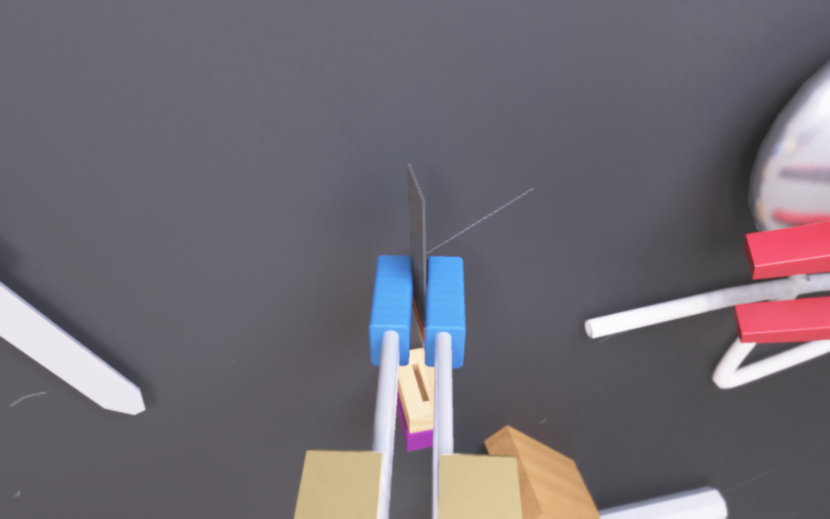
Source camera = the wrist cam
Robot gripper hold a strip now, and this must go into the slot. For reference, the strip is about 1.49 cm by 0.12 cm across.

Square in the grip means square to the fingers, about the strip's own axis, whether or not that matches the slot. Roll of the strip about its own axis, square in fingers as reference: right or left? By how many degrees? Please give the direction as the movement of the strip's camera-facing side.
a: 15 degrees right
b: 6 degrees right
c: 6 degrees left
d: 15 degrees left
a
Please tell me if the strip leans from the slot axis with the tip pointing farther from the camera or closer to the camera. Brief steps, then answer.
Tip at (419, 331)
50 mm back along its center line: (415, 187)
If it were straight, that would be at (422, 182)
The difference has a component of 5.4 px closer to the camera
At about 2.48 px/mm, that's 5.4 / 2.48 = 2.2 mm
Its rear end leans asin(2.2 / 50) = 3° that way, so its tip points farther from the camera
Final answer: Farther
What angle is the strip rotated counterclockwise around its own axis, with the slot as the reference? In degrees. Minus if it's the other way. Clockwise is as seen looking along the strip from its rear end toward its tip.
0
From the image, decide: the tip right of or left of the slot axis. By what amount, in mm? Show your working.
Tip at (419, 331), slot at (419, 381)
Gap along the axis ≈ 29.7 mm
Pushed straight in, it lands at (418, 396)
Its miss has a component of 0.8 px left
Scale that way ≈ 3.16 px/mm
Offset = 0.8 / 3.16 = 0.3 mm
Final answer: 0.3 mm left
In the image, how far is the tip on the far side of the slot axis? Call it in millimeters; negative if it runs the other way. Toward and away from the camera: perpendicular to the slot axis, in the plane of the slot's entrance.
-5.9
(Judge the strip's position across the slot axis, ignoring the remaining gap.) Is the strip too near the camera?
Yes
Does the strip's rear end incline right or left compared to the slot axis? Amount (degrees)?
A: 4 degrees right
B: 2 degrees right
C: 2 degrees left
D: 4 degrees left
C
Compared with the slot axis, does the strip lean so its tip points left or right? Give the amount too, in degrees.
2 degrees right
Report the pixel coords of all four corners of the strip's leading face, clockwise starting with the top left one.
(411, 312), (415, 311), (428, 351), (424, 352)
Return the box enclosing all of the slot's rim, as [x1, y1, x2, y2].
[411, 361, 428, 401]
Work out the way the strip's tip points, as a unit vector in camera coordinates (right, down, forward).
[0.03, 0.72, 0.69]
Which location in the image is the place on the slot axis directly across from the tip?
(420, 316)
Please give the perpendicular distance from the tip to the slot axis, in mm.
5.9
